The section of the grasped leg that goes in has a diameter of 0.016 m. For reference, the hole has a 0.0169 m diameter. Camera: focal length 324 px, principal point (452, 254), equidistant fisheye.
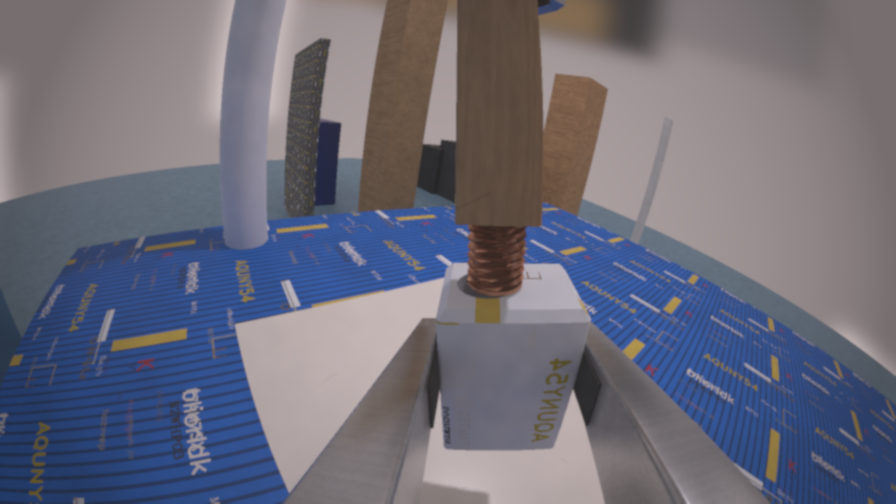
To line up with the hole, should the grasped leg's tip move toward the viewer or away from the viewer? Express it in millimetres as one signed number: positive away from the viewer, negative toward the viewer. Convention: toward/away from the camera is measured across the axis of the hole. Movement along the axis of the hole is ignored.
+0.2
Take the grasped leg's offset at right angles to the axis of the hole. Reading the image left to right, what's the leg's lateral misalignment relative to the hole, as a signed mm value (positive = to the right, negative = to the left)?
+2.4 mm
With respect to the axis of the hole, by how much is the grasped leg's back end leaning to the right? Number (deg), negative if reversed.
0
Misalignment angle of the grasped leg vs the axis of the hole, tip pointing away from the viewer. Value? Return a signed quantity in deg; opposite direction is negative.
0
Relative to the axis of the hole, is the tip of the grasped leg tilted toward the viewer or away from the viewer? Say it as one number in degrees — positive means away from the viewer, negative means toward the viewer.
0
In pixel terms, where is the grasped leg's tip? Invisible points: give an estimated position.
(495, 283)
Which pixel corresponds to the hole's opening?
(486, 283)
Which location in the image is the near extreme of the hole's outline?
(485, 298)
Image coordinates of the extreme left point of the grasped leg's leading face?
(469, 282)
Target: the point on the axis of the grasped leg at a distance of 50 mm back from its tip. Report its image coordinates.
(498, 97)
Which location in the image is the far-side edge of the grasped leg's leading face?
(495, 272)
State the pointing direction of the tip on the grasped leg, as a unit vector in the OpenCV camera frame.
[0.02, 0.92, 0.38]
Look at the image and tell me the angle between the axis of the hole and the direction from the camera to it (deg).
62 degrees
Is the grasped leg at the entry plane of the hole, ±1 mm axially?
yes
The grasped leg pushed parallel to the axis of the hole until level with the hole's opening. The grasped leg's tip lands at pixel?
(495, 284)
